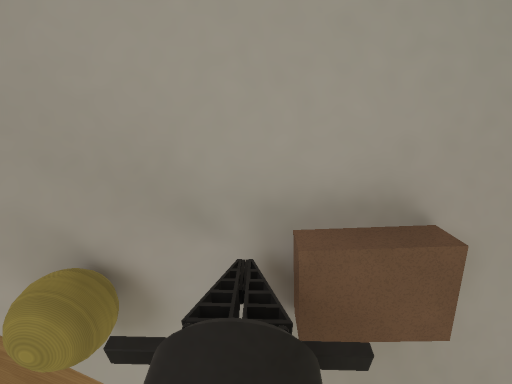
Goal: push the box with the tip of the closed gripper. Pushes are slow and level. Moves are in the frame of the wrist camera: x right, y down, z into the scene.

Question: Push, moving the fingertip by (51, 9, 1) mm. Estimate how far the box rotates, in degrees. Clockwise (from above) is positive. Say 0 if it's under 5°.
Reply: 0
